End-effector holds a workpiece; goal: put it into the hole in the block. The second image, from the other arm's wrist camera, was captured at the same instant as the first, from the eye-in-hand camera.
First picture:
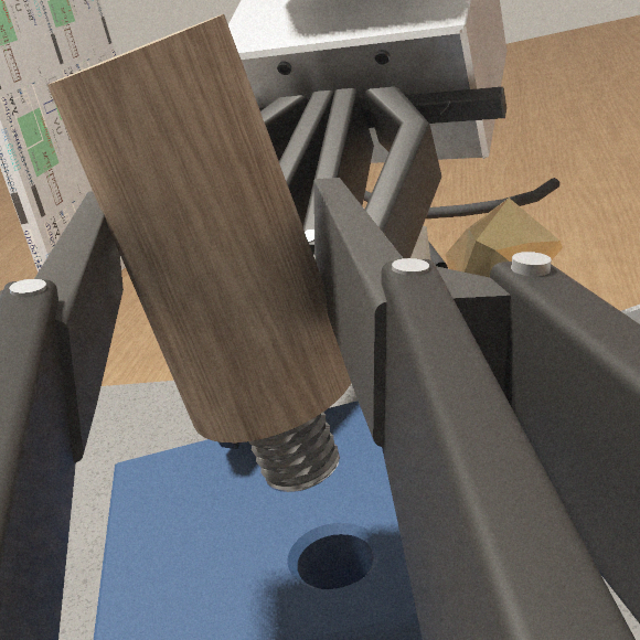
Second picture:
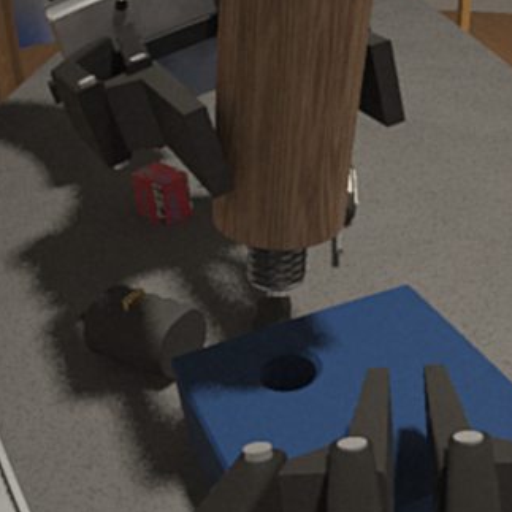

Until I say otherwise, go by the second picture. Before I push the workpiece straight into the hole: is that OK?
No. Swing the workpiece's upper end 6° left, pivoting on its bottom. Move the workpiece 0.8 mm right and 6.2 mm towards the camera. Then guide it straight in.
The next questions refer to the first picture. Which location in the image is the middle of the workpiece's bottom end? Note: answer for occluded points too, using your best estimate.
(302, 468)
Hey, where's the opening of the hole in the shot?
(333, 554)
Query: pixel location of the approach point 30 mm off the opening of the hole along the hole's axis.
(301, 435)
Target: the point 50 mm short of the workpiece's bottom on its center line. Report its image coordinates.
(211, 239)
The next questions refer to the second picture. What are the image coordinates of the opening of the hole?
(287, 368)
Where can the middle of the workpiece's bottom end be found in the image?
(275, 276)
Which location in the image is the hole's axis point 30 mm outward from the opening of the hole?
(278, 277)
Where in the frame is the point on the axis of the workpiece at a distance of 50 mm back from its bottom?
(287, 93)
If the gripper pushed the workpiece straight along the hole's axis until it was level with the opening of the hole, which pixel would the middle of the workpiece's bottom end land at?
(283, 354)
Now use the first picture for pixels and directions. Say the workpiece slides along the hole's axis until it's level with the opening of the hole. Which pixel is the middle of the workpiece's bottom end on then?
(332, 575)
